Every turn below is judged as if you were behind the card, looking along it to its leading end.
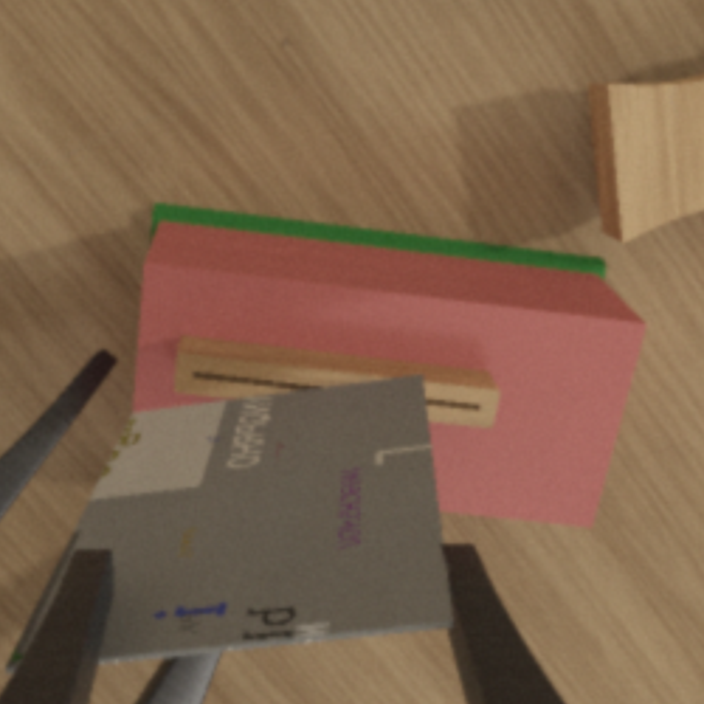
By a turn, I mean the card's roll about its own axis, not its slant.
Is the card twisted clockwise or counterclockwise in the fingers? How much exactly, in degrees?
Counterclockwise, 9°
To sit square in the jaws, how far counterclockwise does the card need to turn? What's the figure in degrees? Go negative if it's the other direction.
-9
